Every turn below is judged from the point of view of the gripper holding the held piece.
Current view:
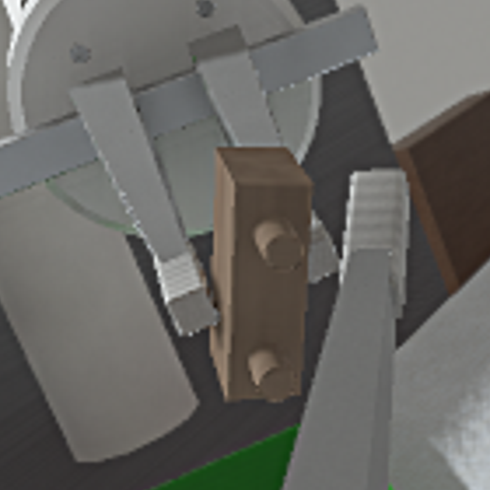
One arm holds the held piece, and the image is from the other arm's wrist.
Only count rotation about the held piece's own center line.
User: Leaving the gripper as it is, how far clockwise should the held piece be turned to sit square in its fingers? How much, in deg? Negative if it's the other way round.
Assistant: 23.0
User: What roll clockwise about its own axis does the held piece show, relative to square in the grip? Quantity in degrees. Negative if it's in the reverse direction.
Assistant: -23.0
